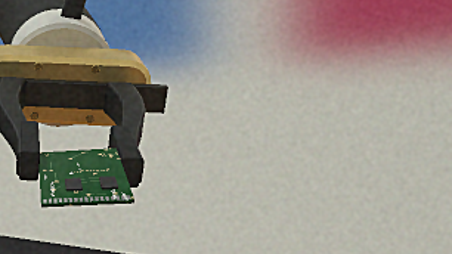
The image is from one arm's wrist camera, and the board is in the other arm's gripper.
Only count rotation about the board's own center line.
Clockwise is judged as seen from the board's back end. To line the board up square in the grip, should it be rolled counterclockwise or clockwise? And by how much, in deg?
8 deg counterclockwise
